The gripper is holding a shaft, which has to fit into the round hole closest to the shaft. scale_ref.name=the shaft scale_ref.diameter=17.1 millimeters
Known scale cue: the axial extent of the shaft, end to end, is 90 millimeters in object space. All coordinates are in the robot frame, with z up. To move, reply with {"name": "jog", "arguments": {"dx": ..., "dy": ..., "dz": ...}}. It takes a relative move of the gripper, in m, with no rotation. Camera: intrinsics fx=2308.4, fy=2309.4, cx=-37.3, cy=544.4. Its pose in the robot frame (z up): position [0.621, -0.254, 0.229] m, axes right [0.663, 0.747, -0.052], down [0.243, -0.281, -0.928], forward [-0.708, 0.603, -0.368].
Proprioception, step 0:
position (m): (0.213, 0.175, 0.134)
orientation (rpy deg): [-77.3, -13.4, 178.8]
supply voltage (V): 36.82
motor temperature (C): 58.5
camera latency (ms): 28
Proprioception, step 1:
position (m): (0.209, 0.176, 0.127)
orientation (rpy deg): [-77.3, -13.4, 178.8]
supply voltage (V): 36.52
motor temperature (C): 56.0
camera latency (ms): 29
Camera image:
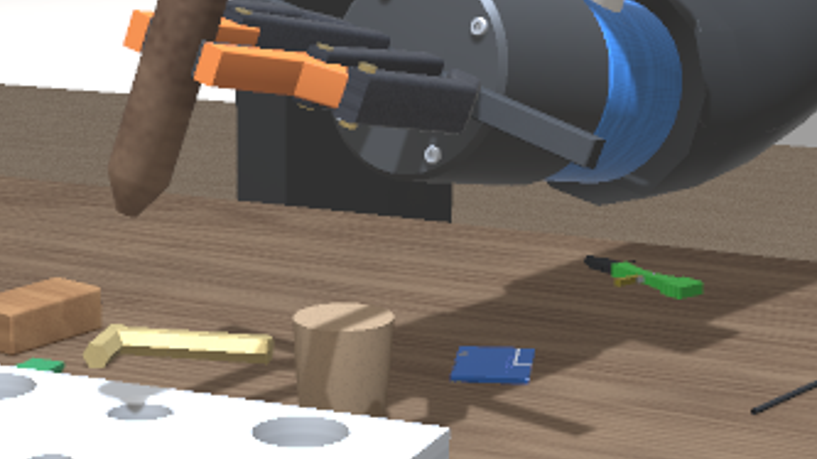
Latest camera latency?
29 ms
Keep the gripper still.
{"name": "jog", "arguments": {"dx": 0.000, "dy": 0.000, "dz": 0.000}}
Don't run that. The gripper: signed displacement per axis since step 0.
(-0.004, 0.001, -0.007)
